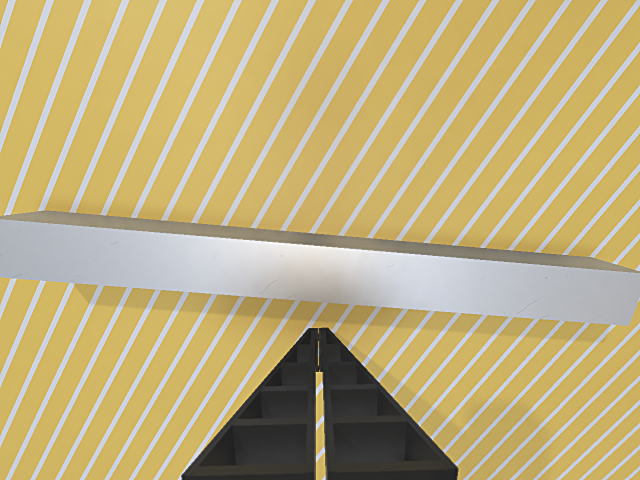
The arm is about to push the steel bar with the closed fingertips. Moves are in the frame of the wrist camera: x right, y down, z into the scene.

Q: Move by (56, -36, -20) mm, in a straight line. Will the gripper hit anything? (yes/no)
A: yes

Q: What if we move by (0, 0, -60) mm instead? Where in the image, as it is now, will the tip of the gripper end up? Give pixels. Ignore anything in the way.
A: (317, 406)

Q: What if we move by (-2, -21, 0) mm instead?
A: (313, 296)
